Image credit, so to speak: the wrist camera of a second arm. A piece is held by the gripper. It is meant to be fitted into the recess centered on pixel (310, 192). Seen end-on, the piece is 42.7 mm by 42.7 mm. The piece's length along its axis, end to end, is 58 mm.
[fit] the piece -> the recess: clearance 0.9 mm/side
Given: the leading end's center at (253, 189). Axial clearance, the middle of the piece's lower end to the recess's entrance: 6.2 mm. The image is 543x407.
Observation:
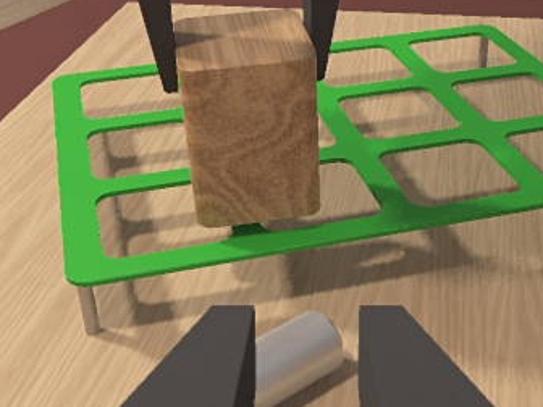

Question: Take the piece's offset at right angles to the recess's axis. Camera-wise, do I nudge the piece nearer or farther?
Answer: farther

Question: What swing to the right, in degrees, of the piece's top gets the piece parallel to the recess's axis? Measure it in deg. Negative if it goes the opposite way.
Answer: 1

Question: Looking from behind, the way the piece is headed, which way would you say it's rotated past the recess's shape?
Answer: Clockwise.

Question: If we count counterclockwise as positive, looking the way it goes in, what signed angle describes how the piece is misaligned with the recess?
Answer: -5°

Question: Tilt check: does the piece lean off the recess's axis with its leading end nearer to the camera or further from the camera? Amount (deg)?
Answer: Further, 2°

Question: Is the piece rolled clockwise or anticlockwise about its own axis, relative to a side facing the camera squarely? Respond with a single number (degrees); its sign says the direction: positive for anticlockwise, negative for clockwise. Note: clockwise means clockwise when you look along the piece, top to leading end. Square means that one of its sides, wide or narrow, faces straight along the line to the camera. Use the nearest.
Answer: 5
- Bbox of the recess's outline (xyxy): [238, 155, 388, 234]
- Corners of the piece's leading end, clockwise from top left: (189, 166), (301, 152), (323, 214), (197, 230)
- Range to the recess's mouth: 32.0 cm
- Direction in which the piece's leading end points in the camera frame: [0.03, 0.83, 0.56]
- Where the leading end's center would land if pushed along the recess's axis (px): (254, 204)
